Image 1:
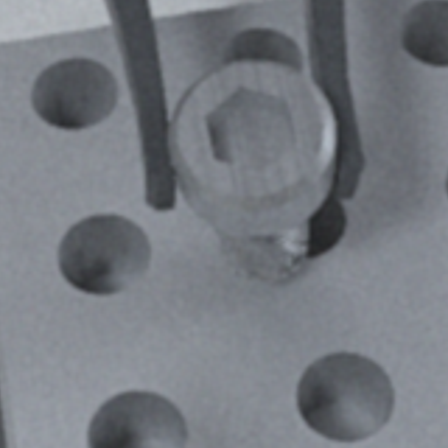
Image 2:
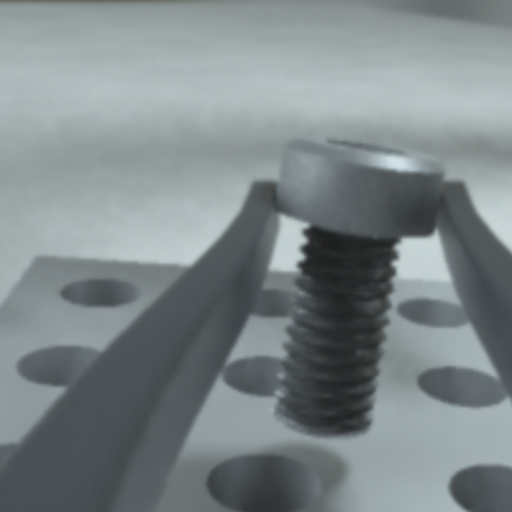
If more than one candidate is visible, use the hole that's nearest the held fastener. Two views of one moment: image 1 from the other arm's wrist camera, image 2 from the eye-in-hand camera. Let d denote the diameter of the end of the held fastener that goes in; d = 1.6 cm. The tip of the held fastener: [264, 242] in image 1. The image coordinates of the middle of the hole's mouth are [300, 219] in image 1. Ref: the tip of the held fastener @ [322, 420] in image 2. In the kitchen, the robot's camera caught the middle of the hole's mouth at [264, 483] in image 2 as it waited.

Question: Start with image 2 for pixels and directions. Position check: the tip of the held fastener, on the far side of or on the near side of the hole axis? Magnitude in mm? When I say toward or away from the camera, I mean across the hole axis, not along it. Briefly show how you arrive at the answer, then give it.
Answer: Image 2: lower end at [322, 420], hole at [264, 483]
Image 1: lower end at [264, 242], hole at [300, 219]
Let g be the gap along the axis, d the offset away from image 2's camera, and s the offset to the right in image 2
s ≈ 7.9 mm
In image 2 it looks 9.7 mm out along the axis: 0.86 g + 0.52 d - 0.02 s = 9.7
In image 1 it looks -4.3 mm out along the axis: 0.52 g - 0.83 d - 0.17 s = -4.3
Solving: g = 6.8 mm, d = 7.8 mm
=> 7.8 mm to the far side

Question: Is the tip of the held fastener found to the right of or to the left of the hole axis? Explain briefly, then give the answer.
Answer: Lower end at [322, 420], hole at [264, 483]
Gap along the axis ≈ 6.8 mm
Pushed straight in, it lands at [318, 460]
Its miss has a component of 51.8 px right
Scale that way ≈ 6.56 px/mm
Offset = 51.8 / 6.56 = 7.9 mm
=> right

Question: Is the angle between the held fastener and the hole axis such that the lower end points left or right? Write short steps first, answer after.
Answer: Lower end at [322, 420]
30 mm back along its center line: [352, 231]
If it were straight, that would be at [339, 236]
The difference has a component of 13.9 px right
At about 6.63 px/mm, that's 13.9 / 6.63 = 2.1 mm
Its upper end leans asin(2.1 / 30) = 4° that way, so its lower end points left
=> left

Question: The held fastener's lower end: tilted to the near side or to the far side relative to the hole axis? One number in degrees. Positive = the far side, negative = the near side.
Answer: -8
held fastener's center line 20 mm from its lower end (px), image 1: [258, 194]
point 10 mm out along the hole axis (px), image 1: [301, 189]
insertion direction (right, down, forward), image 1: [0.00, 0.43, 0.90]
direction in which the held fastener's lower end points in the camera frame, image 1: [0.05, 0.30, 0.95]
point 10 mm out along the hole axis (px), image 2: [269, 422]
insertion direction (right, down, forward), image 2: [-0.09, 0.97, 0.22]
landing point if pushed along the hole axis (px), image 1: [264, 261]

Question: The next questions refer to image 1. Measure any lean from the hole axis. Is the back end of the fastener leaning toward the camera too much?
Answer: Yes
